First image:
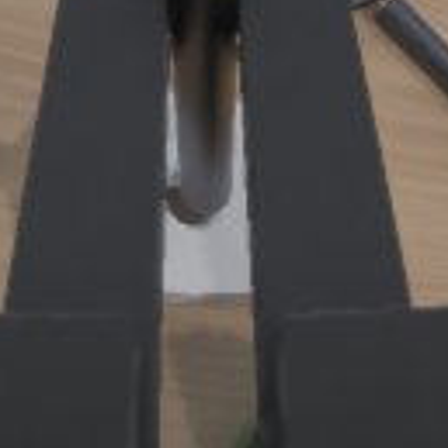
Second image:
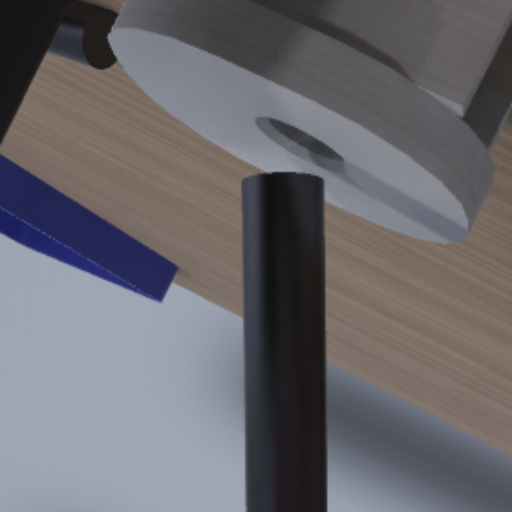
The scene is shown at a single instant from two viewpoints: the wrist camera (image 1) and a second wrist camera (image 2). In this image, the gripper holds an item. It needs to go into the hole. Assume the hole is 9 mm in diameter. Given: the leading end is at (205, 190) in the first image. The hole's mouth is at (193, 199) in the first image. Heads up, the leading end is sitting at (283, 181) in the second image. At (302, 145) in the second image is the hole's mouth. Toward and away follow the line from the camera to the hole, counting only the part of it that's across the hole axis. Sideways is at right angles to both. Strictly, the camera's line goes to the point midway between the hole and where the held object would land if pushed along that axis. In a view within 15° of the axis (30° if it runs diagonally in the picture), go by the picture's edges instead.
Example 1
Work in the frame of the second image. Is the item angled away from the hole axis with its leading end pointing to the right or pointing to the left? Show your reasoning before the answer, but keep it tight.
Leading end at (283, 181)
30 mm back along its center line: (286, 479)
If it were straight, that would be at (148, 447)
The difference has a component of 136.3 px to the right
At about 9.86 px/mm, that's 136.3 / 9.86 = 13.8 mm
Its rear end leans asin(13.8 / 30) = 27° that way, so its leading end points to the left
=> left
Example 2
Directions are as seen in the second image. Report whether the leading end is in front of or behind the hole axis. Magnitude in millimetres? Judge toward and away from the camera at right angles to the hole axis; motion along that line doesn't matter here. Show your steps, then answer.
The second image: leading end at (283, 181), hole at (302, 145)
The first image: leading end at (205, 190), hole at (193, 199)
Let g be the gap along the axis, d the offset away from the second image's camera, and s the offset to the right in the second image
s ≈ -0.1 mm
In the second image it looks 4.0 mm out along the axis: 0.97 g + 0.22 d = 4.0
In the first image it looks 0.0 mm across the axis (down is positive): -0.68 d - 0.73 s = 0.0
Solving: g = 4.1 mm, d = 0.1 mm
=> behind, 0.1 mm
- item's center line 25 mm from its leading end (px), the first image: (205, 124)
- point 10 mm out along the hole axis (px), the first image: (222, 178)
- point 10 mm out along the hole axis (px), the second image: (257, 235)
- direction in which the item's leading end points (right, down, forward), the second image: [-0.01, -1.00, -0.04]
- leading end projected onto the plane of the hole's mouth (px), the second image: (301, 145)
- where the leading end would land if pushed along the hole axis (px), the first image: (194, 198)
